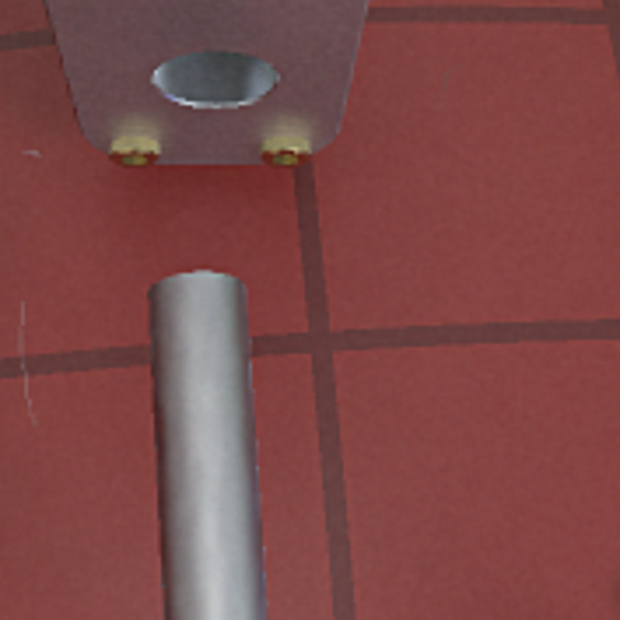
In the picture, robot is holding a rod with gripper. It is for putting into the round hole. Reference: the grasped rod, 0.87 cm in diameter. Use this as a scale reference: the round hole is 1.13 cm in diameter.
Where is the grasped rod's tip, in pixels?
(196, 291)
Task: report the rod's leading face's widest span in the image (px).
98
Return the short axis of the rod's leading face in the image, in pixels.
37
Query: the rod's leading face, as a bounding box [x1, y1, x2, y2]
[147, 272, 245, 309]
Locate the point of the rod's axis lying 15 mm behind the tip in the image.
(206, 453)
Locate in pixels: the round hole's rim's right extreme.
(276, 81)
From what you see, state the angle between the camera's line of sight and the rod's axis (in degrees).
67.5
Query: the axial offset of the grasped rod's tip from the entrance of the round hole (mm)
21.2
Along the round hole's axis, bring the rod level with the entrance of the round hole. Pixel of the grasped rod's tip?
(198, 80)
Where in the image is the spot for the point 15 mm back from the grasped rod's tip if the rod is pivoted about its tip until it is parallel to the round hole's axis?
(196, 457)
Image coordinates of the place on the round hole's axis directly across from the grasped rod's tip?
(215, 291)
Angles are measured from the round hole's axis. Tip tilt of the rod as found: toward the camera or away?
As found, the tip is tilted 5.4° away from the camera.
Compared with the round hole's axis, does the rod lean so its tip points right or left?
Left
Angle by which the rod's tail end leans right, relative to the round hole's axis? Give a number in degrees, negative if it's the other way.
3.3
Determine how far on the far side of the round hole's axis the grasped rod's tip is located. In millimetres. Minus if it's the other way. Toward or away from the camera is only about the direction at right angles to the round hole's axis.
-0.1
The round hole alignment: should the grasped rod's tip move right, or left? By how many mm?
1.6 mm right
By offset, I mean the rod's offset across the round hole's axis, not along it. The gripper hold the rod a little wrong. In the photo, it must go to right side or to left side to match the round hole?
Right side
